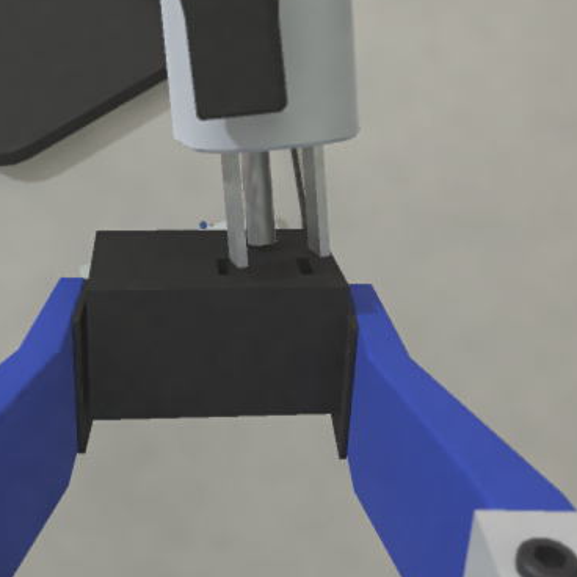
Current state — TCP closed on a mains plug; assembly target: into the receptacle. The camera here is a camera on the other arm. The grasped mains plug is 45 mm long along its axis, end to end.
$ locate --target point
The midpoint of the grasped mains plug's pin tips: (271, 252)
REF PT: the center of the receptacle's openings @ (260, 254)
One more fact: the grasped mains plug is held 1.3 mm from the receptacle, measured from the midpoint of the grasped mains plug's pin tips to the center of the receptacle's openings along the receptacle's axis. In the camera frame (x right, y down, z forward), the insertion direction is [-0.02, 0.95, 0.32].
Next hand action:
Swing the mains plug's tail end 6° to the right and 7° toward the viewer, pivoting on its tip. Turn it 7° clockwise, as seen from its tail end. Shift the mains plug 1.7 mm to the left and 2.2 mm away from the viewer. Then push it straight in.

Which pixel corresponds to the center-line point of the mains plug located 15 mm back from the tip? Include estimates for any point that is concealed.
(263, 158)

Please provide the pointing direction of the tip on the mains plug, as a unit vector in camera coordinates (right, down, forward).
[0.08, 0.98, 0.19]

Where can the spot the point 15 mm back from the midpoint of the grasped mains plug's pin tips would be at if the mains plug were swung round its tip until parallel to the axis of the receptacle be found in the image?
(274, 160)

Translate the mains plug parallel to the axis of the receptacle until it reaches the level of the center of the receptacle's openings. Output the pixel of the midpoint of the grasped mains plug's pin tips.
(270, 260)
